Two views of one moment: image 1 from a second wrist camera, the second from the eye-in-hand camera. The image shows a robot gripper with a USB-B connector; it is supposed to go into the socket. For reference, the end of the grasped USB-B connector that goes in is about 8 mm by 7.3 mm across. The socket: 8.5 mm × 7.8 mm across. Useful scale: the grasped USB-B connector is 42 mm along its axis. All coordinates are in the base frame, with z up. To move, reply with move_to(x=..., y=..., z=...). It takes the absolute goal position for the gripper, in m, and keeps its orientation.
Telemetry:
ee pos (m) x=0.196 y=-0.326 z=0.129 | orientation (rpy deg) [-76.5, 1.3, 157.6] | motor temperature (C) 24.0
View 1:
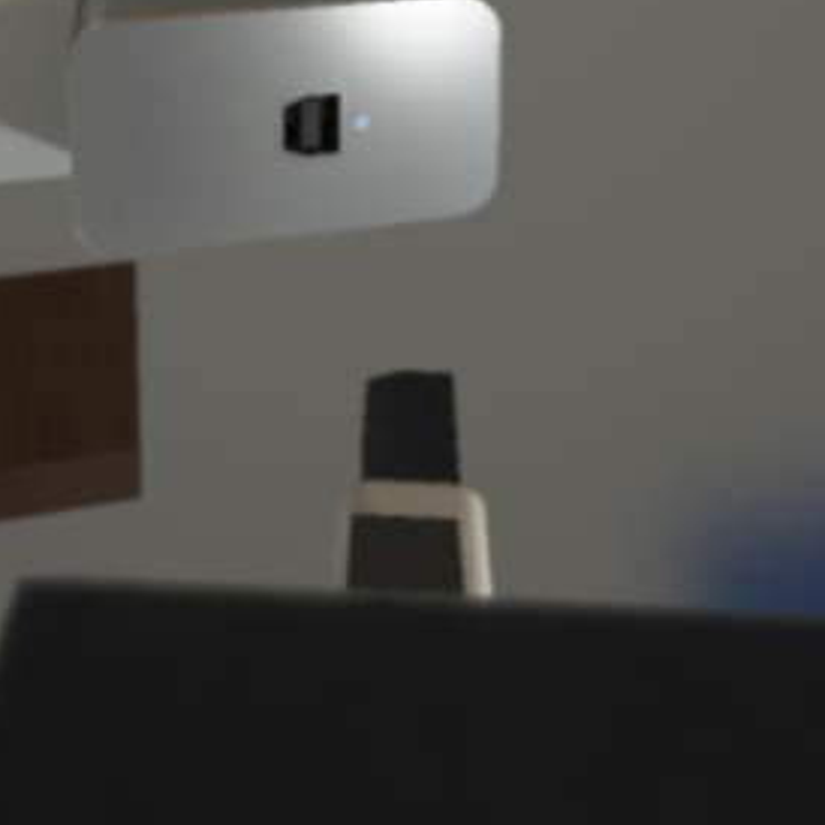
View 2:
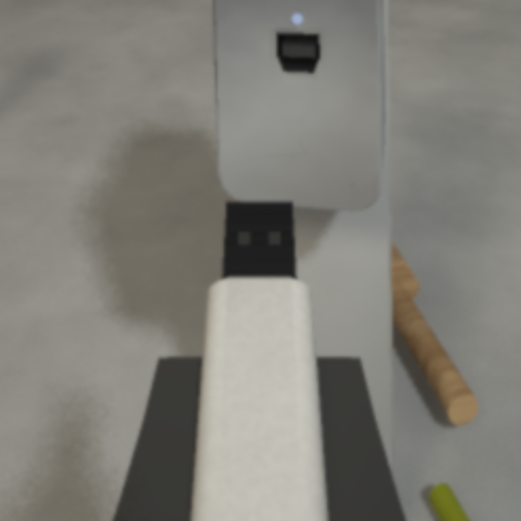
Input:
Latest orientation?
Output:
[-76.5, 1.3, 157.6]
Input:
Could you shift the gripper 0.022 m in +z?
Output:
move_to(x=0.196, y=-0.326, z=0.151)
